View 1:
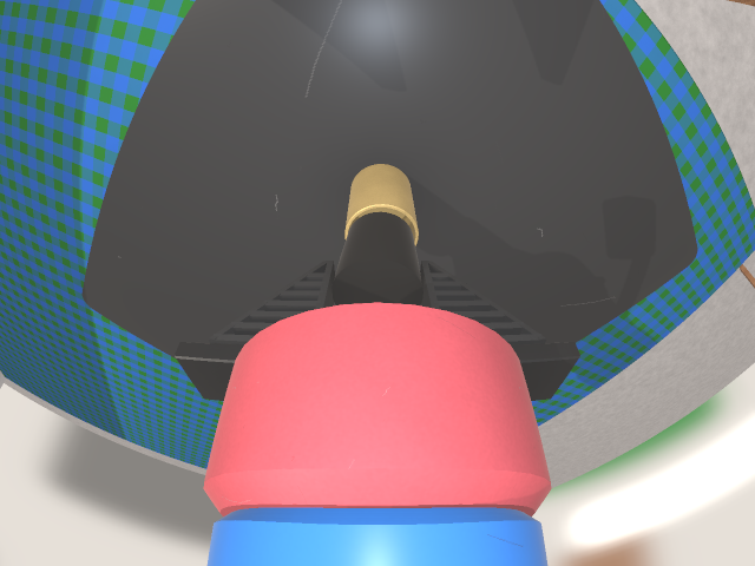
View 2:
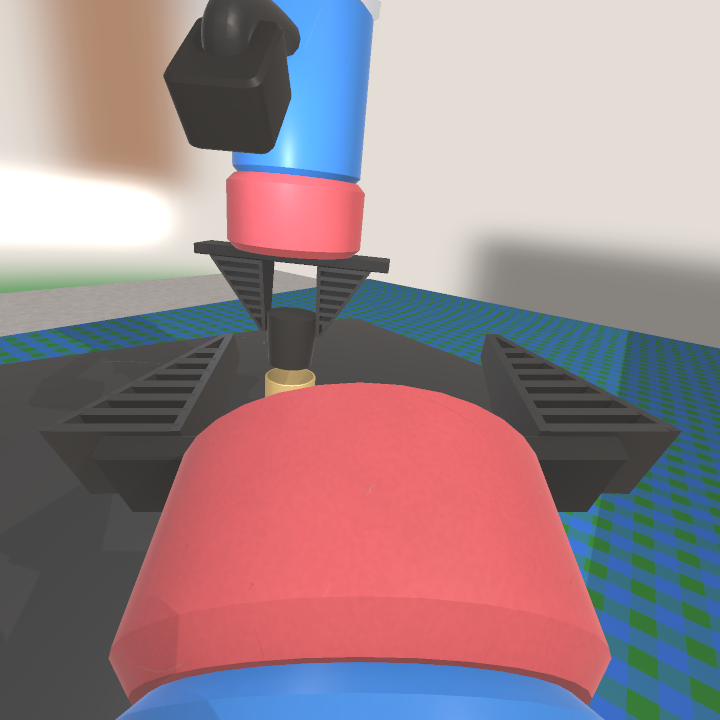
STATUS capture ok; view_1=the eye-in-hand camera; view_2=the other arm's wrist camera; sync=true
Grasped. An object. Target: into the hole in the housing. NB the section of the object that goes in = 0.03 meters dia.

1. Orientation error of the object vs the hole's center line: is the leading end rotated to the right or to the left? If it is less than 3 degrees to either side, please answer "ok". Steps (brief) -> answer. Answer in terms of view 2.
Leading end at (289, 362)
30 mm back along its center line: (293, 317)
If it were straight, that would be at (291, 317)
The difference has a component of 1.9 px to the right
At about 1.62 px/mm, that's 1.9 / 1.62 = 1.2 mm
Its back end leans asin(1.2 / 30) = 2° that way, so its leading end points to the left
=> ok
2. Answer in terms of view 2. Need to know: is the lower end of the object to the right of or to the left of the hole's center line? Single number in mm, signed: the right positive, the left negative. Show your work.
Leading end at (289, 362), hole at (290, 375)
Gap along the axis ≈ 12.1 mm
Pushed straight in, it lands at (289, 379)
Its miss has a component of 1.2 px to the left
Scale that way ≈ 1.51 px/mm
Offset = 1.2 / 1.51 = 0.8 mm
=> -0.8
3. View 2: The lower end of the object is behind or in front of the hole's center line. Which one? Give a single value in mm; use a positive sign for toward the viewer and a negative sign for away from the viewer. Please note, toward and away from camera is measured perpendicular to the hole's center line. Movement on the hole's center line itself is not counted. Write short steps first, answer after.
View 2: leading end at (289, 362), hole at (290, 375)
View 1: leading end at (380, 240), hole at (381, 236)
Let g be the gap along the axis, d the offset away from view 2's camera, and s the offset to the right in view 2
s ≈ -0.8 mm
In view 2 it looks 8.5 mm out along the axis: 0.92 g + 0.39 d = 8.5
In view 1 it looks 1.4 mm out along the axis: 0.57 g + 0.8 d + 0.17 s = 1.4
Solving: g = 12.1 mm, d = -6.7 mm
=> 6.7
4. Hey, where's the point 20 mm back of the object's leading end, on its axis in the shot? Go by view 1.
(378, 271)
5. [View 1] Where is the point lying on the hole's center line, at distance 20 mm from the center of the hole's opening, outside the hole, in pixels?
(382, 264)
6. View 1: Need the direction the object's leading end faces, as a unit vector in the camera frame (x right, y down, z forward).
[0.04, -0.67, 0.74]
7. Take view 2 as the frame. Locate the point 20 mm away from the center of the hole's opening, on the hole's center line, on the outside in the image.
(291, 347)
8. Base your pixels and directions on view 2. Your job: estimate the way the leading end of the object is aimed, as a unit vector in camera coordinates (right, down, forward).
[-0.13, 0.93, 0.35]
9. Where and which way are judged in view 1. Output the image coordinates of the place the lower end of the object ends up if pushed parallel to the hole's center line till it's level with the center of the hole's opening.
(380, 224)
